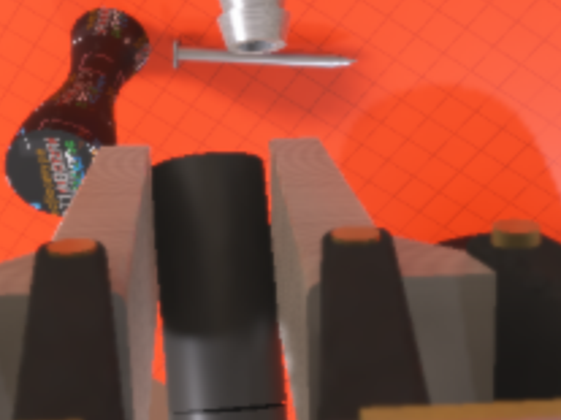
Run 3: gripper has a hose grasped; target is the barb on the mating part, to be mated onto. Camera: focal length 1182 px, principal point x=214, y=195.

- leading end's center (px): x=206, y=164
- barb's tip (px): x=256, y=46
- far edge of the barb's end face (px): x=256, y=54
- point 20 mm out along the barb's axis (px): x=265, y=185
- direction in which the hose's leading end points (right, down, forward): [-0.09, -0.98, 0.18]
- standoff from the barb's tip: 16.1 mm
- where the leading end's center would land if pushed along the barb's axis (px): x=200, y=53

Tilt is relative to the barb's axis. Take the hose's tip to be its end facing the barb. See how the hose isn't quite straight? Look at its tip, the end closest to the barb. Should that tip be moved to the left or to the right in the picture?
Right

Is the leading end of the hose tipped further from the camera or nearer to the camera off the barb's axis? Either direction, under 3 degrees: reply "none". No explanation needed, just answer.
none

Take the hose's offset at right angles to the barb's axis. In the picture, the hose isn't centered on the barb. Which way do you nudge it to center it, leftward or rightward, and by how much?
Rightward, 8.0 mm

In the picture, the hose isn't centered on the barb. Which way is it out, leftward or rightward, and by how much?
Leftward, 8.0 mm
